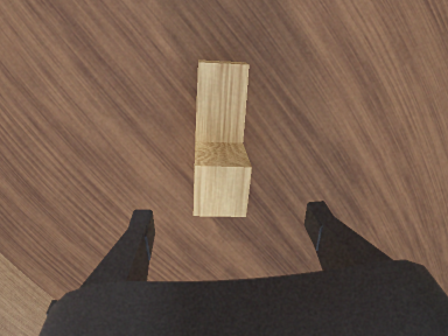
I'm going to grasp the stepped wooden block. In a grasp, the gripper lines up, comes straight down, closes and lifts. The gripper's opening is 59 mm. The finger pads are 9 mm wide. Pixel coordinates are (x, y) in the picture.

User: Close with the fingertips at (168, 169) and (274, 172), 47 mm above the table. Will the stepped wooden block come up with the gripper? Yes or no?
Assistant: Yes
